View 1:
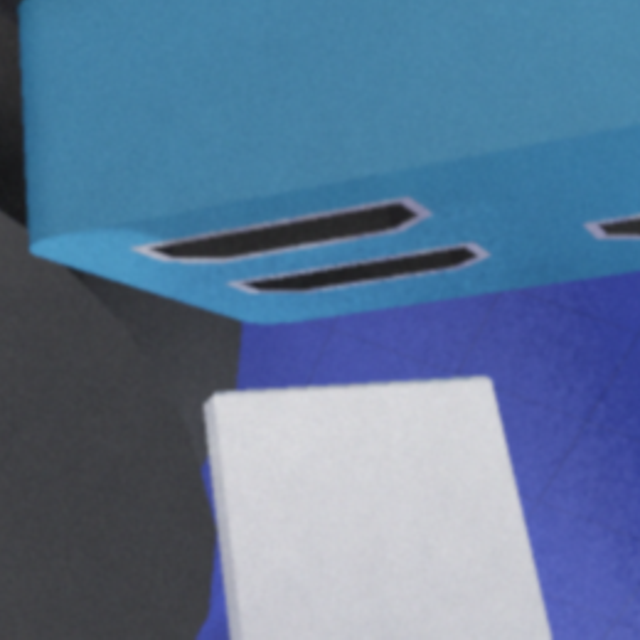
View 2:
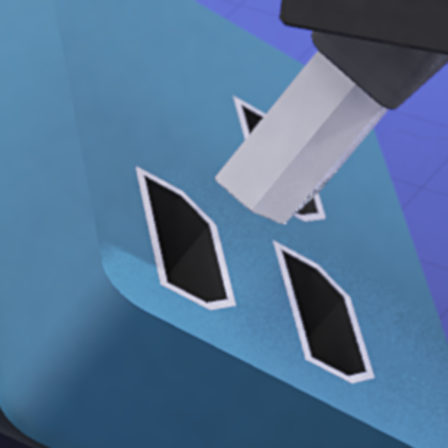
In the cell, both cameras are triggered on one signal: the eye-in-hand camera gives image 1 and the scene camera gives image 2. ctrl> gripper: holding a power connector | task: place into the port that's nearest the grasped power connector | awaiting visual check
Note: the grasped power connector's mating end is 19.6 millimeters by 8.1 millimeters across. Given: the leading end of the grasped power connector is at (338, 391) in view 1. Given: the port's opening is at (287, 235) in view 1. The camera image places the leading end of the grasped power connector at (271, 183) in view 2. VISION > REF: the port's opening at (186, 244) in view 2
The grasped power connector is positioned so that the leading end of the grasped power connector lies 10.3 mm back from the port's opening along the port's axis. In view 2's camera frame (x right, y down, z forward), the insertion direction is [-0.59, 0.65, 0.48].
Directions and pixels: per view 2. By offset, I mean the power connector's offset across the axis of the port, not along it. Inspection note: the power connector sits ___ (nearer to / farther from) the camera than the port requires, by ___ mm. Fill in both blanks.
Farther from, 2.4 mm
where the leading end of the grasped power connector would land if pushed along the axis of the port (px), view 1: (313, 241)
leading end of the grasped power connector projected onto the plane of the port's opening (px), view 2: (212, 254)
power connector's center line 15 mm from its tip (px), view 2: (360, 74)
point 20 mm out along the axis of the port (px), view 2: (302, 102)
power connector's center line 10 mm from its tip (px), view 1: (367, 556)
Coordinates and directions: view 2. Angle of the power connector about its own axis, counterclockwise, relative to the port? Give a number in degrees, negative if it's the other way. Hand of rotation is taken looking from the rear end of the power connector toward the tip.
-32
